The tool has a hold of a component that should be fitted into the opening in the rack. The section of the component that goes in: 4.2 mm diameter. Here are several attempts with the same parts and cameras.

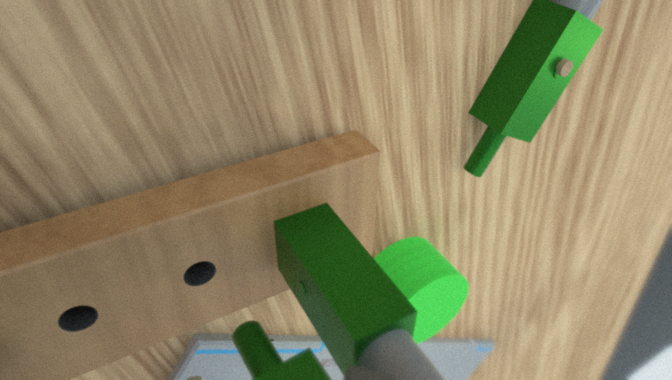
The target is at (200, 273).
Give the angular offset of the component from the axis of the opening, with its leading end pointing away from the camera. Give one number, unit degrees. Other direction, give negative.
4
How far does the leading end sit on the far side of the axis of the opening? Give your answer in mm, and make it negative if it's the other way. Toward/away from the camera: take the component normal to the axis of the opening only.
1.4
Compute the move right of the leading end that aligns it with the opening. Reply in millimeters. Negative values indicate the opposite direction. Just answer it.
-2.4
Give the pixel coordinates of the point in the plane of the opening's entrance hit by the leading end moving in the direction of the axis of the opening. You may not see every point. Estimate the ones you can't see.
(217, 272)

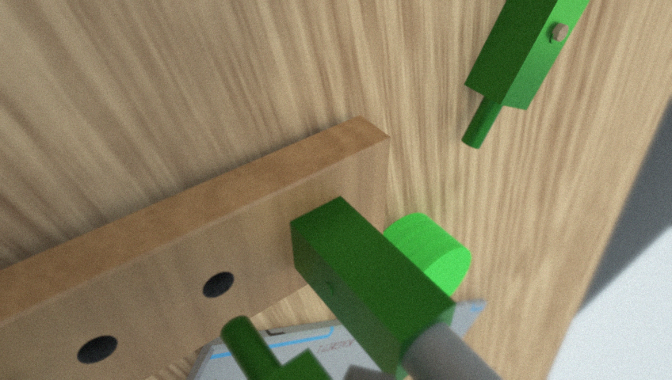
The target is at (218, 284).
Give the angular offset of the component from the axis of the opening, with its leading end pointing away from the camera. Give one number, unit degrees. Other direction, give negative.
-1
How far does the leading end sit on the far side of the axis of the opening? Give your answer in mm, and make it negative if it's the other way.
-0.9
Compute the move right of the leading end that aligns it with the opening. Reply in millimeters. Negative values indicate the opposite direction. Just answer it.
1.3
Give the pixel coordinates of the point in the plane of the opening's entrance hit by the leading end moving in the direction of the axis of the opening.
(208, 287)

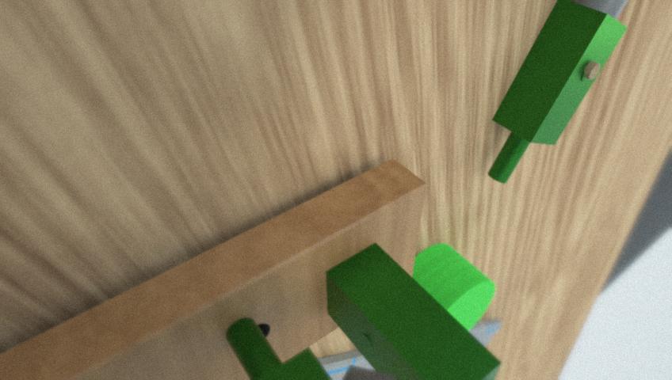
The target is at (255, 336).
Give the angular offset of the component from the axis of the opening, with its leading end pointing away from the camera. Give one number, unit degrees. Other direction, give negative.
3
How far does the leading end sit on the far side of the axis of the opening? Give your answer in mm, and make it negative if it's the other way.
-4.2
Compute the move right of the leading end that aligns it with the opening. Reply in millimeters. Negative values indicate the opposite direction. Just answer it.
1.1
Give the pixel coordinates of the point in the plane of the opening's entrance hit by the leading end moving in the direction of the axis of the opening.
(239, 327)

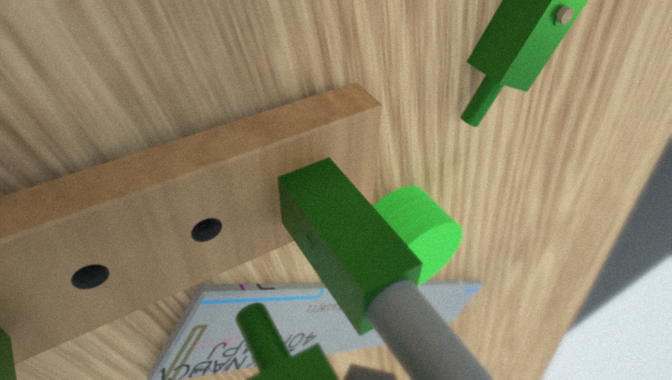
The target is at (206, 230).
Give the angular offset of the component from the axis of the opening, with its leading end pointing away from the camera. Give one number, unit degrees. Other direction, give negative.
1
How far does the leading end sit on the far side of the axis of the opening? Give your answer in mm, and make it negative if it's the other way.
0.1
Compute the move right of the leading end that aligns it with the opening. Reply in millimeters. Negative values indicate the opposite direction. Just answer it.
0.1
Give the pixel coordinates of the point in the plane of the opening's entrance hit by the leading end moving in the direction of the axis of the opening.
(206, 230)

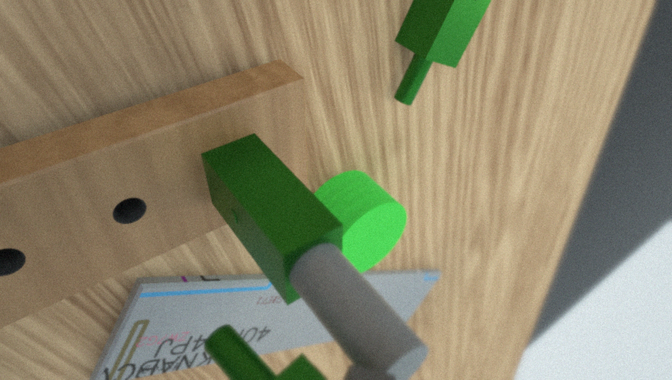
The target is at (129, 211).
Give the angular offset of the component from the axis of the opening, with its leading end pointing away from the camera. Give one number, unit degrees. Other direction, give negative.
-5
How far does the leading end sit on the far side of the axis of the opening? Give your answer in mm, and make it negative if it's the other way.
3.1
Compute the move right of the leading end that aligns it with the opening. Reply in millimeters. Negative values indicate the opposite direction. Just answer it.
-1.7
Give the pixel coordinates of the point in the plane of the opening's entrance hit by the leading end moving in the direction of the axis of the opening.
(148, 219)

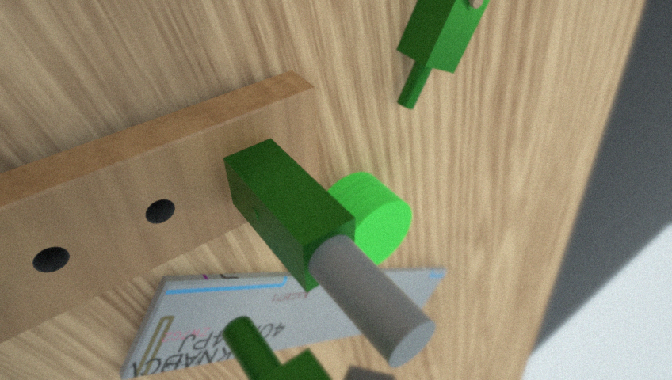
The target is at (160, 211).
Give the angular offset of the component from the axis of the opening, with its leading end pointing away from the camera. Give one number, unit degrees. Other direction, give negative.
0
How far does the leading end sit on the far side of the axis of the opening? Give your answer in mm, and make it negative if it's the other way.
0.0
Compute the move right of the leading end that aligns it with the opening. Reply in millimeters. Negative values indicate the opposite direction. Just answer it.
0.0
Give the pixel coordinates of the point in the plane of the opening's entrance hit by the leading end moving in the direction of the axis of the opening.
(160, 211)

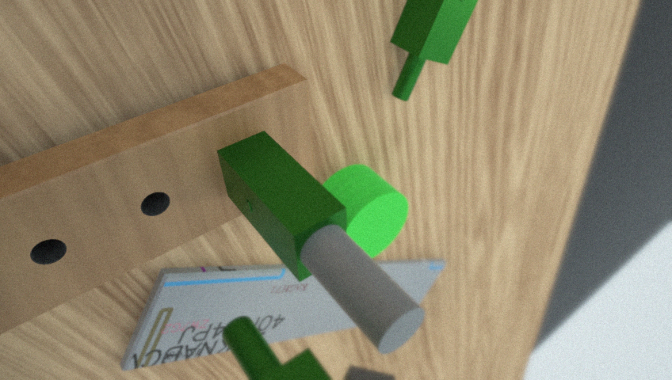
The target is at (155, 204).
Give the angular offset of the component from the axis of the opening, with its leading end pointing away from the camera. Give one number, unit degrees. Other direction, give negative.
0
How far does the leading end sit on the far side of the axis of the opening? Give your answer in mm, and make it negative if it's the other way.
0.1
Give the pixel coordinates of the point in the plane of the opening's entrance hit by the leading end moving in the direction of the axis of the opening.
(155, 204)

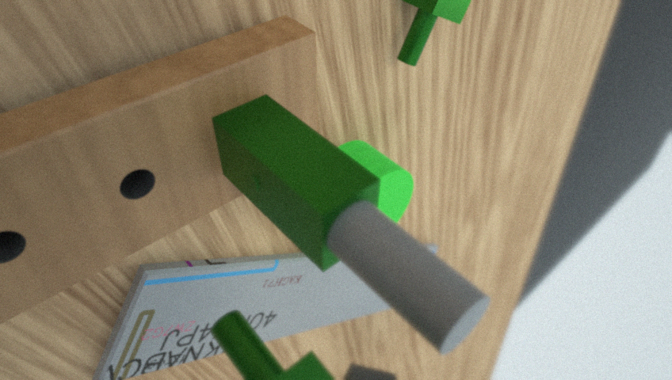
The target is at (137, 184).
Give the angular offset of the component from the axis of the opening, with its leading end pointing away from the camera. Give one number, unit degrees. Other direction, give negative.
-9
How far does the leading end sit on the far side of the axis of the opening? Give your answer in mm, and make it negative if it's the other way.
7.6
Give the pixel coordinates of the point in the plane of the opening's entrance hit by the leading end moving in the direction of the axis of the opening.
(150, 225)
